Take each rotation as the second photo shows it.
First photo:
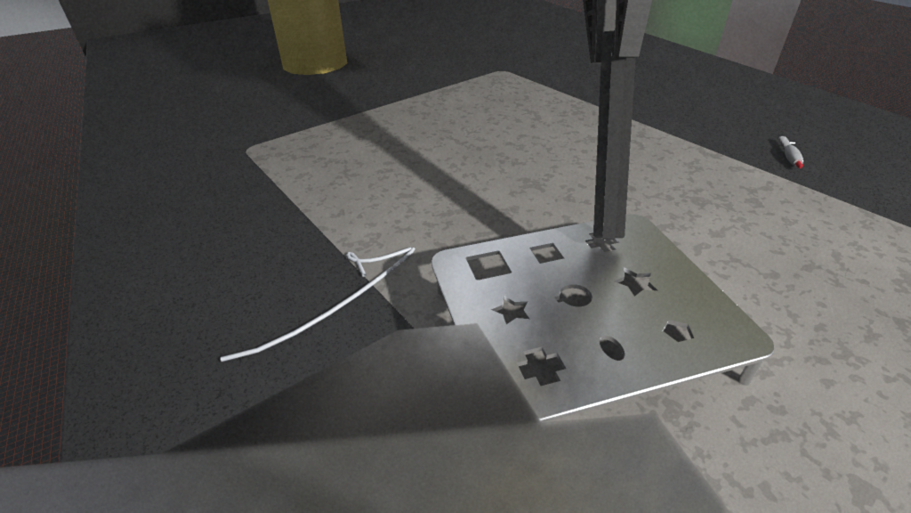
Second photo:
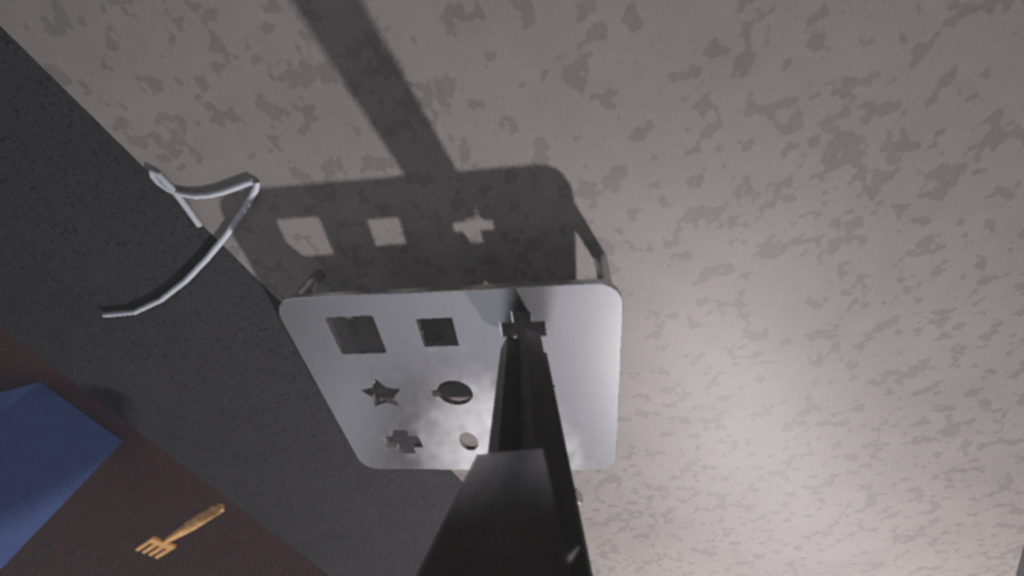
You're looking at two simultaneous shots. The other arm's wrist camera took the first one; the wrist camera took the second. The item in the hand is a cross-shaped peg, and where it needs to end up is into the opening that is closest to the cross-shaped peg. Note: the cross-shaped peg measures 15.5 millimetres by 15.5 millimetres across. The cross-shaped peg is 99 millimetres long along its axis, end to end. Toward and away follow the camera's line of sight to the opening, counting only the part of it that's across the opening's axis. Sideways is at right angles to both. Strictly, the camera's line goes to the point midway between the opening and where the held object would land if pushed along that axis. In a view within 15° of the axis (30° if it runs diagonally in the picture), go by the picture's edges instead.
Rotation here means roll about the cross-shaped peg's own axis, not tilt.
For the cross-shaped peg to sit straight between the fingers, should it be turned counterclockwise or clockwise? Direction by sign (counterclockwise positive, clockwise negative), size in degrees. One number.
31
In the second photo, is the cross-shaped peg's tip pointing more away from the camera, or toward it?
away
